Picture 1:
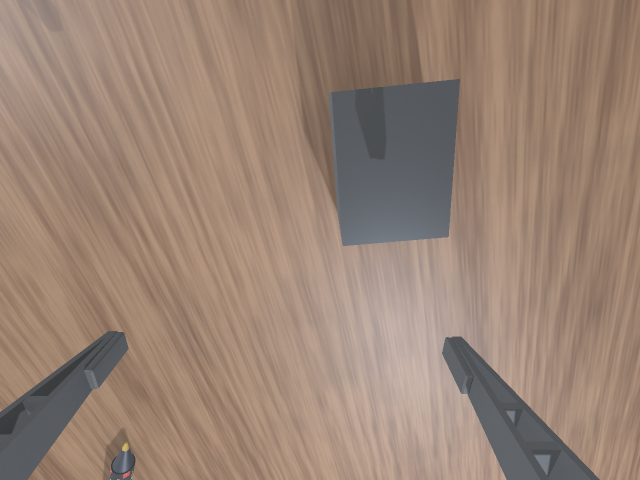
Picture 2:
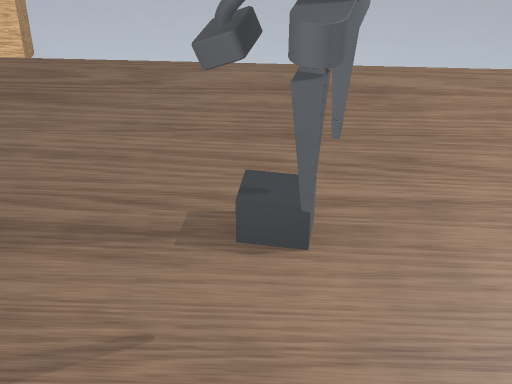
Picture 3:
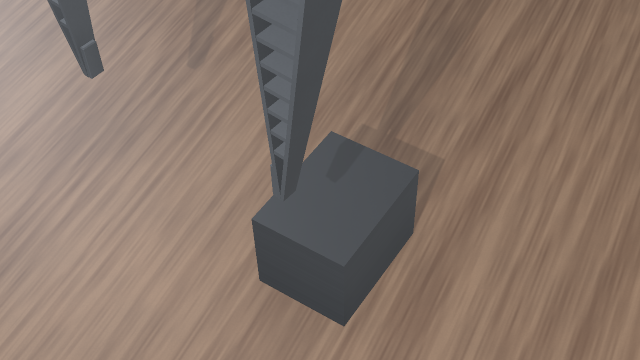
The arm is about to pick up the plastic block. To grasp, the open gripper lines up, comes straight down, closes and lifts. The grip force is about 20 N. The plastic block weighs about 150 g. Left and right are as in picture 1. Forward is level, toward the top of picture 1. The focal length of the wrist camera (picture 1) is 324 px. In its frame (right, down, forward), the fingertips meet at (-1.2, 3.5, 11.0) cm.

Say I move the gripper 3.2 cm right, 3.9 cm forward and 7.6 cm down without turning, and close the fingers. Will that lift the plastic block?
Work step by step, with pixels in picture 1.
Open fingertips: (253, 175) and (464, 179)
Their height above the table: 2.6 cm
Way in: clear.
The fingers overlap it by 2.3 cm from their tips.
Width at the pads: 4.9 cm
Once gripped, the pads press on it head-on.
Weight: about 150 g
Center of mass: (385, 161), 0.8 cm horizontally from the middle of where it's gripped
The pads can hold that.
Answer: Yes

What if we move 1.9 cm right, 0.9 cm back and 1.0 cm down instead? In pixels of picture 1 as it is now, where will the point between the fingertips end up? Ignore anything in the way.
(339, 342)

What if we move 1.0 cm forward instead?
(284, 319)
